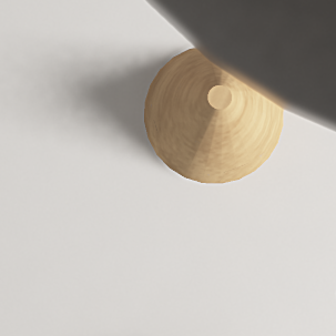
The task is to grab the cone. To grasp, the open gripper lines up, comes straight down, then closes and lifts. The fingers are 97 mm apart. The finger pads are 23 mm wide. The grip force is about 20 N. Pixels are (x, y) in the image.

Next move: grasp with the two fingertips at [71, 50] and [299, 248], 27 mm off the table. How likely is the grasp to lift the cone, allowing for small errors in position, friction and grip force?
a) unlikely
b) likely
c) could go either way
c
